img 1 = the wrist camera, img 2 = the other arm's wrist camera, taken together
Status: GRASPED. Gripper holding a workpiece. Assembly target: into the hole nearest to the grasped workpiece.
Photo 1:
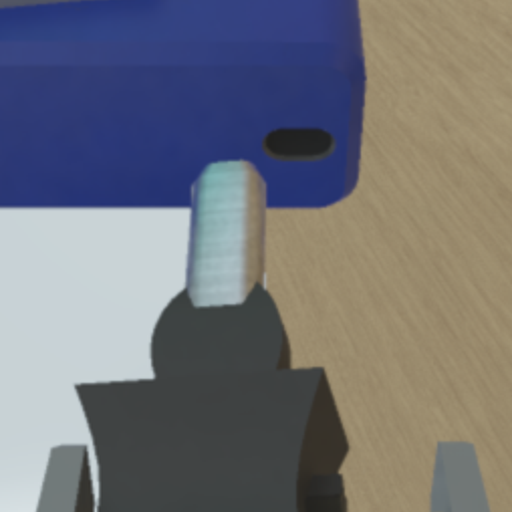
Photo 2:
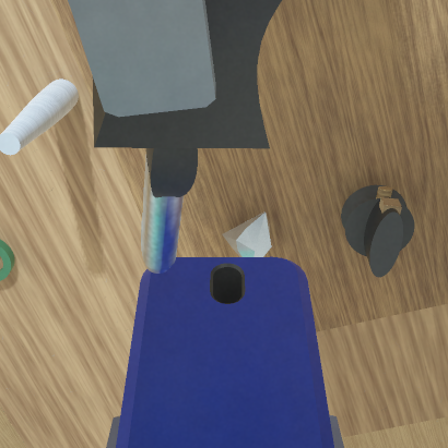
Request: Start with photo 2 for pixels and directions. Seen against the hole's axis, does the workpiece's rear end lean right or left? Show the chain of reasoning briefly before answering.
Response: Tip at [157, 258]
20 mm back along its center line: [166, 159]
If it were straight, that would be at [146, 157]
The difference has a component of 19.7 px right
At about 7.14 px/mm, that's 19.7 / 7.14 = 2.8 mm
Its rear end leans asin(2.8 / 20) = 8° that way, so its tip points left
Answer: Right
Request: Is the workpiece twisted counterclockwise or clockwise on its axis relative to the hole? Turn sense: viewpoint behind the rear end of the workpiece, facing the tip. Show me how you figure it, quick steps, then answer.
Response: Across its tip, its midline runs from [145, 258] to [169, 257]
Matched to the hole, that would run from [145, 257] to [169, 259]
So it's rolled about 10° counterclockwise
Answer: Counterclockwise
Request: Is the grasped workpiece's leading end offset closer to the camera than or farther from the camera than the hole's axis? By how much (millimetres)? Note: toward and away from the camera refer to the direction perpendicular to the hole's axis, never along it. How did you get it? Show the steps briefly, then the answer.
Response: Photo 2: tip at [157, 258], hole at [227, 282]
Photo 1: tip at [229, 170], hole at [298, 144]
Let g be the gap along the axis, d the offset away from photo 2's camera, and s the offset to the right in photo 2
s ≈ -12.0 mm
In photo 2 it looks 3.9 mm out along the axis: 0.68 g + 0.73 d + 0.06 s = 3.9
In photo 1 it looks -8.5 mm across the axis (right is positive): 1.0 d + 0.03 s = -8.5
Solving: g = 15.5 mm, d = -8.1 mm
Answer: Closer, 8.1 mm
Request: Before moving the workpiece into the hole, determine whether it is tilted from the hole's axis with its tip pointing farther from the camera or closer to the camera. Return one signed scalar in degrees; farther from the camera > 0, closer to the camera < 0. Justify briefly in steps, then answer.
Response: If it were straight, the workpiece would be seen about 45° from end-on
It's seen about 44° from end-on
Its rear end leans 45 - 44 = 1° closer to the camera, so its tip points farther from the camera
Answer: 1
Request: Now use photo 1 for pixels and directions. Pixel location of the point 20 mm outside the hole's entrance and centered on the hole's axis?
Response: [302, 258]
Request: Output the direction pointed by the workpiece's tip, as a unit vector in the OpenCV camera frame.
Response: [0.01, -0.73, 0.68]
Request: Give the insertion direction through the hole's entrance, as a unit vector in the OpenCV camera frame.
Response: [0.00, -0.63, 0.78]
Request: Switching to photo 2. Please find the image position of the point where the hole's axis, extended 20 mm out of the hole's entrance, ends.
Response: [227, 201]
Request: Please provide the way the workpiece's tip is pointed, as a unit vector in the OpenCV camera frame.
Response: [-0.13, 0.78, 0.61]
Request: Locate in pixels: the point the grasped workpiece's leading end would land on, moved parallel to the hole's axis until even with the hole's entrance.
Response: [163, 320]
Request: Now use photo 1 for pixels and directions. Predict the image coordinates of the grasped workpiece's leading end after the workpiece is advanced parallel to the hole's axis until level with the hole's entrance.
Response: [233, 84]
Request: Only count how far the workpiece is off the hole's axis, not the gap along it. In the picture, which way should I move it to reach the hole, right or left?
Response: right
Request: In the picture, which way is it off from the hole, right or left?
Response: left
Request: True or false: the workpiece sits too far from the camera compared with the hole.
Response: False
